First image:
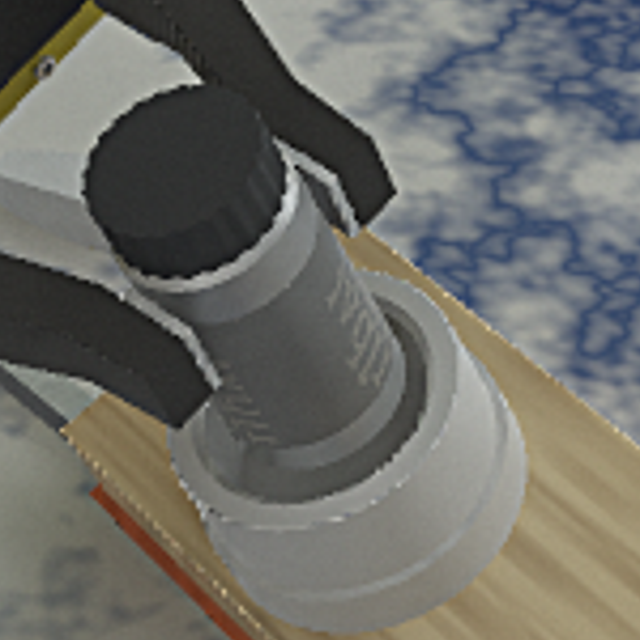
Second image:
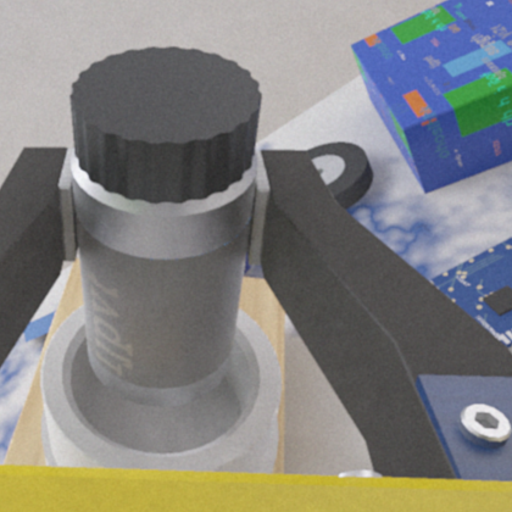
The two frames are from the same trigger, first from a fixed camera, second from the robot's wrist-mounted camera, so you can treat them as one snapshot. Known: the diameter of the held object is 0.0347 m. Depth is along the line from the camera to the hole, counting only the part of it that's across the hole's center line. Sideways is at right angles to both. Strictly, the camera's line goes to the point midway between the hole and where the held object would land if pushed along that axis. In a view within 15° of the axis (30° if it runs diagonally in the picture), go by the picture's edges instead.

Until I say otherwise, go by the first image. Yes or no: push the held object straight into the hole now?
Yes. It's lined up and straight, so slide it straight in.
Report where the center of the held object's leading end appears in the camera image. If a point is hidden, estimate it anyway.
(319, 395)
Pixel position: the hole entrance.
(310, 394)
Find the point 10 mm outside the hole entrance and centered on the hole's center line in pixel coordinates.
(291, 364)
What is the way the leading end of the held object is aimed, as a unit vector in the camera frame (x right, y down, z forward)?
[0.40, 0.63, 0.66]
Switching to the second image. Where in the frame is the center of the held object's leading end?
(159, 350)
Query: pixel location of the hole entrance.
(160, 367)
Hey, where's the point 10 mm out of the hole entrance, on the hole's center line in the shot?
(161, 340)
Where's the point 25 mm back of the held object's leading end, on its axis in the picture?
(161, 278)
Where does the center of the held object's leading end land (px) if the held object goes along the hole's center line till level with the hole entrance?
(159, 356)
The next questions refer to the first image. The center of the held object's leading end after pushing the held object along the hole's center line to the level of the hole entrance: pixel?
(323, 401)
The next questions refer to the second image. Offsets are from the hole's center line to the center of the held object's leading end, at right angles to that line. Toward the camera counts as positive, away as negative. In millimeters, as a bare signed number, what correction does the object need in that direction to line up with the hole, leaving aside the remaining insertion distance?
3
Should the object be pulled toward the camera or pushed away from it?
pulled
